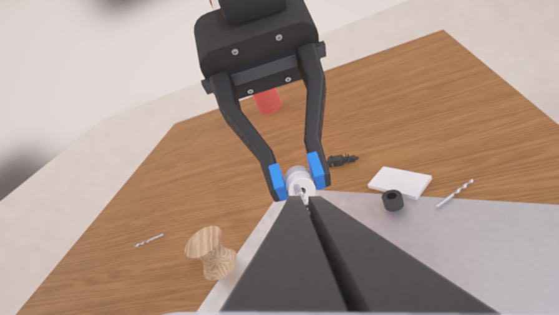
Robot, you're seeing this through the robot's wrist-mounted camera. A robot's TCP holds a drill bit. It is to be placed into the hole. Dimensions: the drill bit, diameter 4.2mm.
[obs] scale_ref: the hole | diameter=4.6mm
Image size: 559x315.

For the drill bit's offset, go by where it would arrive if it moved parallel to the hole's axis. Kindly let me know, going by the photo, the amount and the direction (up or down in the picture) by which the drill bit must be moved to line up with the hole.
Down, 3.0 mm
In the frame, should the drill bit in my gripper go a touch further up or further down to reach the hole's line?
down
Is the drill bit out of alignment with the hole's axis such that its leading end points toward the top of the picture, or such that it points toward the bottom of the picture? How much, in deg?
2.2° down
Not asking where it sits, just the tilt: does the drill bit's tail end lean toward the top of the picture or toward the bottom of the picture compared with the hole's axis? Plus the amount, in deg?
2.2° up
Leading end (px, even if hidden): (296, 187)
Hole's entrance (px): (302, 191)
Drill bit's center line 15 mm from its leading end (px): (298, 192)
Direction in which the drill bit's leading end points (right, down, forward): [-0.01, -0.11, 0.99]
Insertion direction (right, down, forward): [0.00, -0.15, 0.99]
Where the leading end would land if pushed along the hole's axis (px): (296, 186)
